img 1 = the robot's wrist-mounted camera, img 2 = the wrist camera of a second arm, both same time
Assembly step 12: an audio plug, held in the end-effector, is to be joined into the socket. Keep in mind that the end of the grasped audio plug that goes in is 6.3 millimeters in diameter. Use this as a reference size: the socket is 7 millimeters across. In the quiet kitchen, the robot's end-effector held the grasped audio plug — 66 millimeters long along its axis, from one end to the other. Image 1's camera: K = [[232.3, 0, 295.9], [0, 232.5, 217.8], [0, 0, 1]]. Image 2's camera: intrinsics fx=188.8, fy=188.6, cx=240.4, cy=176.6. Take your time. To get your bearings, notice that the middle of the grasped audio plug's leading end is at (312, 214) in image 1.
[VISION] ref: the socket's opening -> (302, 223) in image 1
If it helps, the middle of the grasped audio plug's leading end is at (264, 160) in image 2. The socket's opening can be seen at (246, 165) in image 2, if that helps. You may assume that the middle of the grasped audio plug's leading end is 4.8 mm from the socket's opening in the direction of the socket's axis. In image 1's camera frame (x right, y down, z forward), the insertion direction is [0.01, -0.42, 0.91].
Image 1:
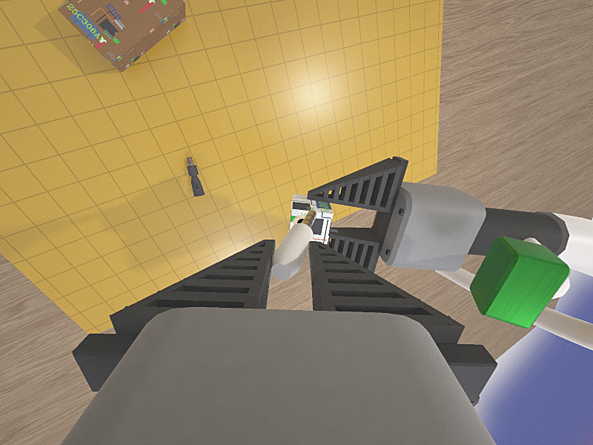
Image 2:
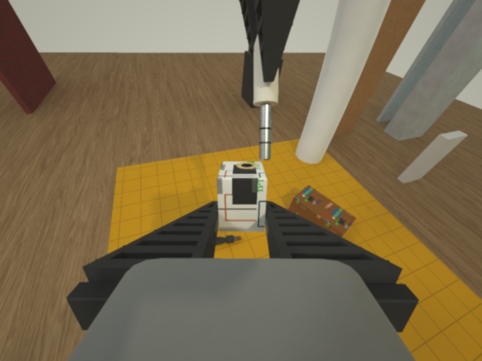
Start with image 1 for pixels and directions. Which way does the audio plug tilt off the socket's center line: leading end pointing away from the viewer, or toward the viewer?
away
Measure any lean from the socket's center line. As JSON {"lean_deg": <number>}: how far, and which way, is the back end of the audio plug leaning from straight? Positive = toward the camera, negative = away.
{"lean_deg": 3}
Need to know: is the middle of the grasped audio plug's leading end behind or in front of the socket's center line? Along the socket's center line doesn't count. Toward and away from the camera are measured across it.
in front
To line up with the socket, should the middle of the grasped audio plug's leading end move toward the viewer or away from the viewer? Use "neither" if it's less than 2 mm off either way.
away
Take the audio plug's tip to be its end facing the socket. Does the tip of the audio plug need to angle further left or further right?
Further left
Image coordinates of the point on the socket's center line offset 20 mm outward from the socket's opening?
(302, 237)
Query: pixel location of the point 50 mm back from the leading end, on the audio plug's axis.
(291, 252)
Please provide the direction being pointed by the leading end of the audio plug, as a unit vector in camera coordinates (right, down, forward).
[0.26, -0.38, 0.89]
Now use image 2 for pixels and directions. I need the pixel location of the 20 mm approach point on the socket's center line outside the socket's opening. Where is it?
(247, 131)
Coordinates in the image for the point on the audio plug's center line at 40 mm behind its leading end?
(265, 84)
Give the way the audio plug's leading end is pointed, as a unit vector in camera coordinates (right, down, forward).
[0.00, 0.99, 0.12]
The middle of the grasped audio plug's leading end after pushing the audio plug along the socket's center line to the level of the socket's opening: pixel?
(264, 168)
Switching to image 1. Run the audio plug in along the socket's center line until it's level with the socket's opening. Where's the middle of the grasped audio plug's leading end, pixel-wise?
(311, 211)
